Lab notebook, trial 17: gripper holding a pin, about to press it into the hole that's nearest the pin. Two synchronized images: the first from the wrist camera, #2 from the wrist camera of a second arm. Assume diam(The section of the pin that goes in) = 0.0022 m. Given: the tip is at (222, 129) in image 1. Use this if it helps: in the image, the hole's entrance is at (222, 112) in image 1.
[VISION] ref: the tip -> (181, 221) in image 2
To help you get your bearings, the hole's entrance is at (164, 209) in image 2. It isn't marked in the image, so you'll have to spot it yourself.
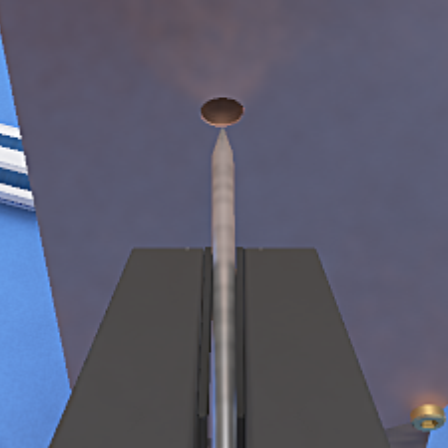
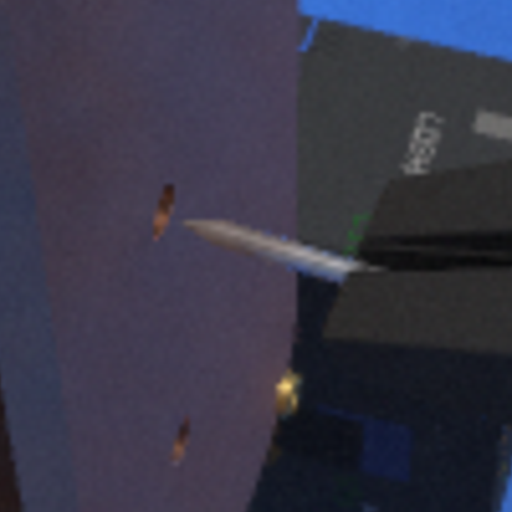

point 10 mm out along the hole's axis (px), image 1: (224, 194)
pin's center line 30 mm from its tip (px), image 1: (225, 433)
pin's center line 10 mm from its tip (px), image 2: (297, 256)
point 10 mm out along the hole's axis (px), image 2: (281, 240)
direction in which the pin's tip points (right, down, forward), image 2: [-0.95, -0.29, 0.07]
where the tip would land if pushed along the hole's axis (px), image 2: (164, 217)
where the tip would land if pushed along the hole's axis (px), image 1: (222, 118)

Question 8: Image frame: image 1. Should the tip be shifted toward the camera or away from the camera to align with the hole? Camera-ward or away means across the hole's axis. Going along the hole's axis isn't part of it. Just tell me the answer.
toward

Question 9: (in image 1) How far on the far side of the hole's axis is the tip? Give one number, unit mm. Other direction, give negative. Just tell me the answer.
+1.0

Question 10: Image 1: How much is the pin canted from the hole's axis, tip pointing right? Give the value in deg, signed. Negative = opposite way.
+1

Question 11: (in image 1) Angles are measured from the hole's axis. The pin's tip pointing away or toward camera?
toward

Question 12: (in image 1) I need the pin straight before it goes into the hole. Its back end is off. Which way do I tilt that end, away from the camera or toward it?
Toward the camera.
